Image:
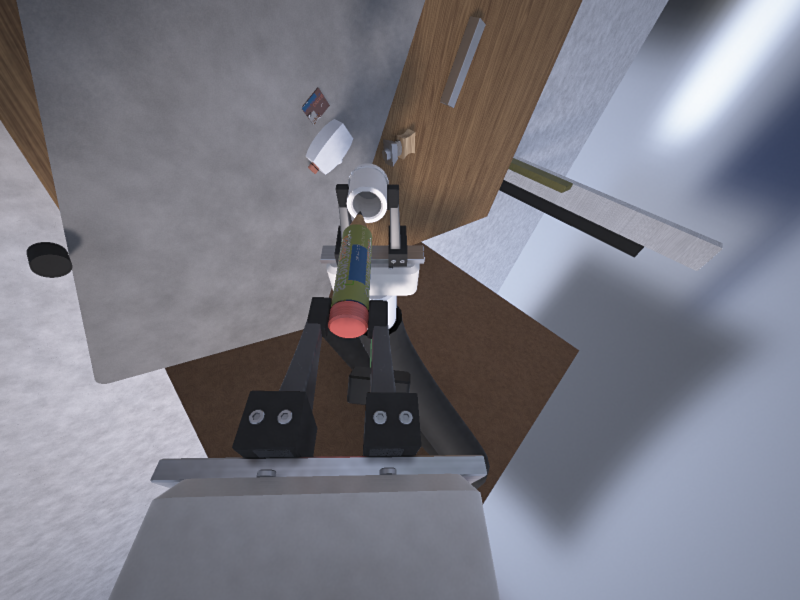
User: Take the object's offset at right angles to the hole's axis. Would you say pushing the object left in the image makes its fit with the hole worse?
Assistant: Yes
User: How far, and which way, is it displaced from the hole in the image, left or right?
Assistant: 4.4 mm left
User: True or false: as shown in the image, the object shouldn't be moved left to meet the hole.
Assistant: True
